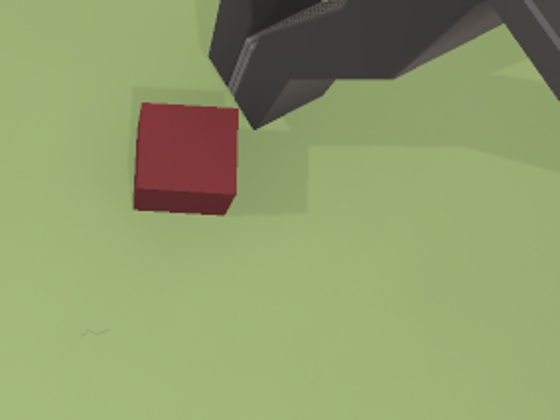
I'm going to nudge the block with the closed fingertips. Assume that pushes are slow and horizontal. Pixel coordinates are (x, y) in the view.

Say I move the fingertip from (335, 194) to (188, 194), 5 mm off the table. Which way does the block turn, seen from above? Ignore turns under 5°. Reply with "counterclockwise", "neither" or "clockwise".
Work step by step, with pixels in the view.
In the view, it goes mostly left.
The center of mass is at (184, 160). Projected to the push's height, it's at (182, 164).
The push's line passes below the center of mass.
Pushing left, below the center of mass, turns it clockwise.
Answer: clockwise
